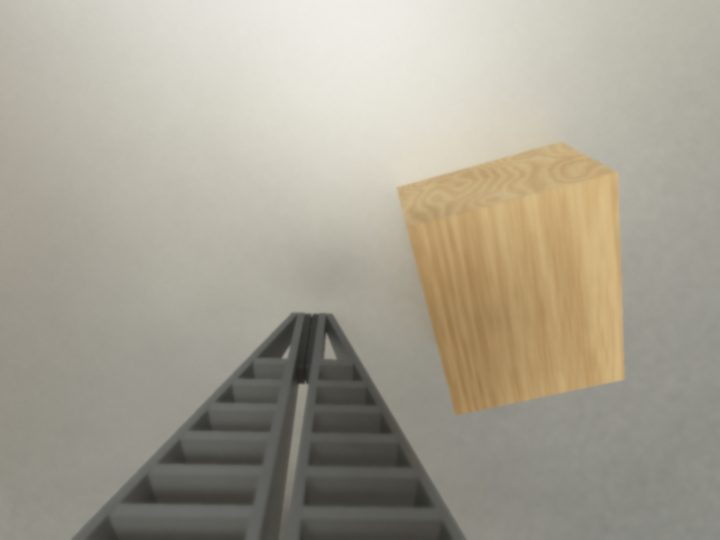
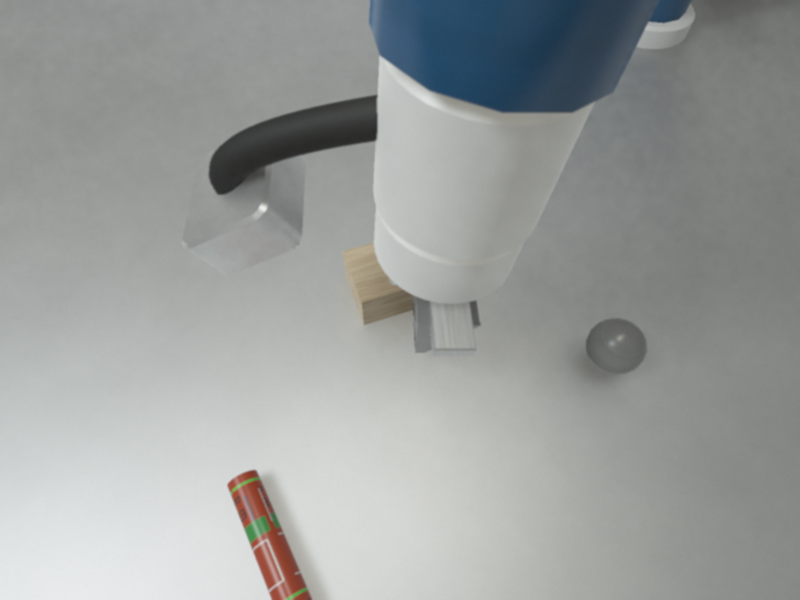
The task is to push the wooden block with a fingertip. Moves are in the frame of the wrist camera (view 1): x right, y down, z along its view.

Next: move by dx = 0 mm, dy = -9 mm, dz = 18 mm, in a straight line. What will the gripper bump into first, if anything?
The table
